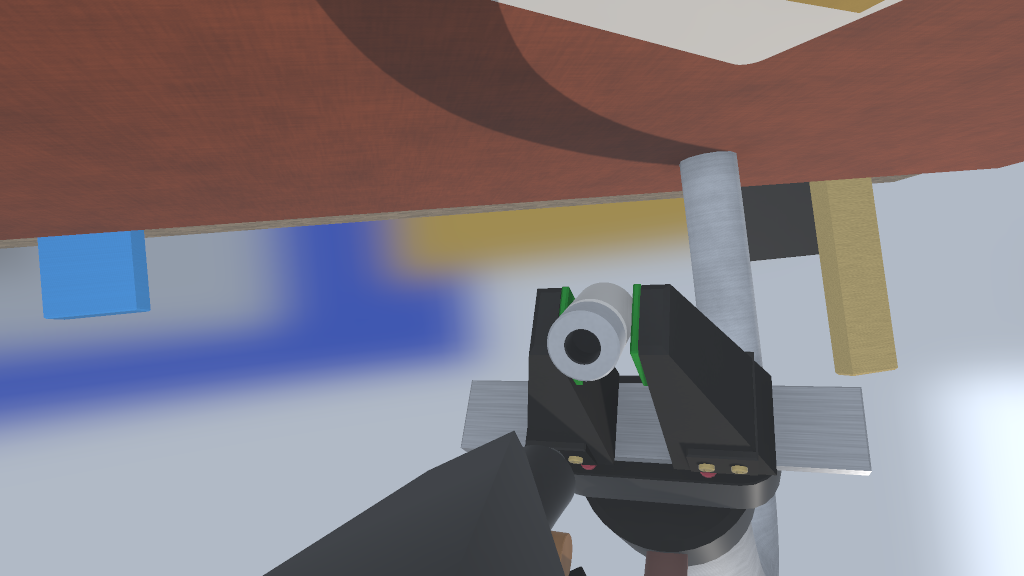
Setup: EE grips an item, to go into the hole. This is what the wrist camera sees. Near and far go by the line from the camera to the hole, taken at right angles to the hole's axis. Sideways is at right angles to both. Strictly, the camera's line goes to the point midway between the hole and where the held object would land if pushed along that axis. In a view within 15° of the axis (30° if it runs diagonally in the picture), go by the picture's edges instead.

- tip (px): x=550, y=464
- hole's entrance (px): x=582, y=347
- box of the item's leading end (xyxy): [532, 446, 567, 481]
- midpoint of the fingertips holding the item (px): x=515, y=530
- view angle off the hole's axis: 23°
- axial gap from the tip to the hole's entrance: 15.3 mm
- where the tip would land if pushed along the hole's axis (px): x=571, y=423
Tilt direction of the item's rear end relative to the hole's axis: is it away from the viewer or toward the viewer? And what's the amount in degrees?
3° toward
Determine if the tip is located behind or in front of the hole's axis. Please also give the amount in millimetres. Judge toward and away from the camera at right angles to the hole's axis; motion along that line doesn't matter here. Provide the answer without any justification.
14.5 mm behind
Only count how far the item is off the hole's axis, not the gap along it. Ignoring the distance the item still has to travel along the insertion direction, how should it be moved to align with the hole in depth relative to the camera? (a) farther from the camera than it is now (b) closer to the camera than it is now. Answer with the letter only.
b
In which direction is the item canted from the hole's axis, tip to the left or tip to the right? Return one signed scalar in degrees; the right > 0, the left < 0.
3
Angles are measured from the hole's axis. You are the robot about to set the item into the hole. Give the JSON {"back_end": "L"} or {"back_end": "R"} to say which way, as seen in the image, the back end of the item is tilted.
{"back_end": "L"}
